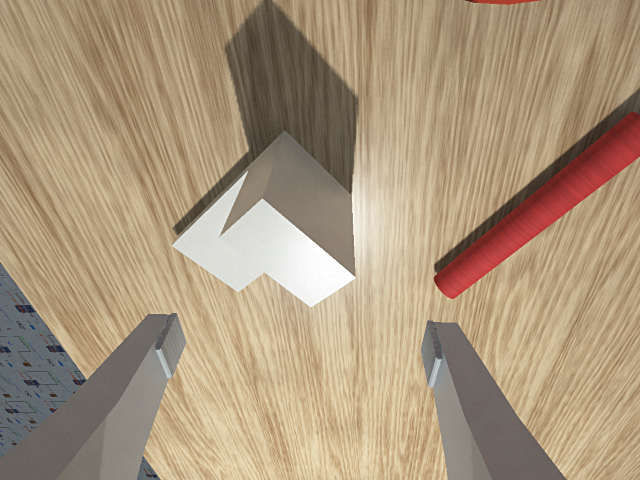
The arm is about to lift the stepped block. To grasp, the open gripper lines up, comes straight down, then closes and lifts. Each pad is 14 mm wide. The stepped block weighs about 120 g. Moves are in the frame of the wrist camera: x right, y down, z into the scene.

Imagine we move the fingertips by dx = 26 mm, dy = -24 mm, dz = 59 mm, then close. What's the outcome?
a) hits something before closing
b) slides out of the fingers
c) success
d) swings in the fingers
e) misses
a
